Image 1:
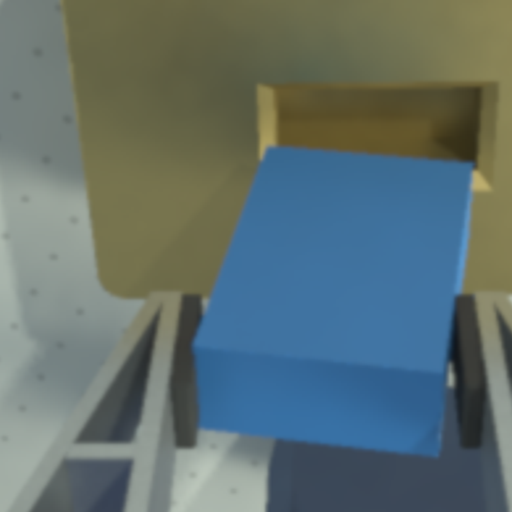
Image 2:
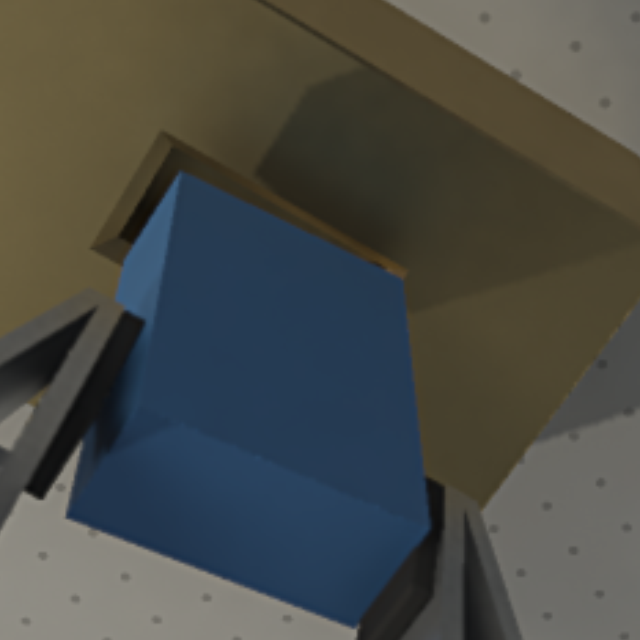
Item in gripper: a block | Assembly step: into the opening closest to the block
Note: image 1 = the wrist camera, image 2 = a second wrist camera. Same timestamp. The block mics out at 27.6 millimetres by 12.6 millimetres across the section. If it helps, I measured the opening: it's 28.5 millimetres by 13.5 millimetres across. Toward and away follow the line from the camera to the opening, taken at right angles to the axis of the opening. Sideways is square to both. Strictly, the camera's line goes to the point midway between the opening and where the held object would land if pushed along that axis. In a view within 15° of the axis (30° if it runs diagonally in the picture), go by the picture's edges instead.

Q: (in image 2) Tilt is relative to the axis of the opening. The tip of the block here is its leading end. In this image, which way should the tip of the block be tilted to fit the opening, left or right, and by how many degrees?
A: Right, 9 degrees
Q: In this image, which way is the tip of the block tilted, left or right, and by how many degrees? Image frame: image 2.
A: Left, 9 degrees
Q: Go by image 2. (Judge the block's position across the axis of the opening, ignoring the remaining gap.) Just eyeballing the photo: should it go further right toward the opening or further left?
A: It should go further left.
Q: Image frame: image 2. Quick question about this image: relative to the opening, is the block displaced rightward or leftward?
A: It's displaced rightward.
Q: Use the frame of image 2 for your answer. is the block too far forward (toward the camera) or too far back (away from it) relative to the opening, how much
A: too far forward, 3.7 mm
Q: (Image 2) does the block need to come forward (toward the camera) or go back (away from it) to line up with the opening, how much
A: back, 3.7 mm
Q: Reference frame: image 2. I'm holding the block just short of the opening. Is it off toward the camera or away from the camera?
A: It's off toward the camera.
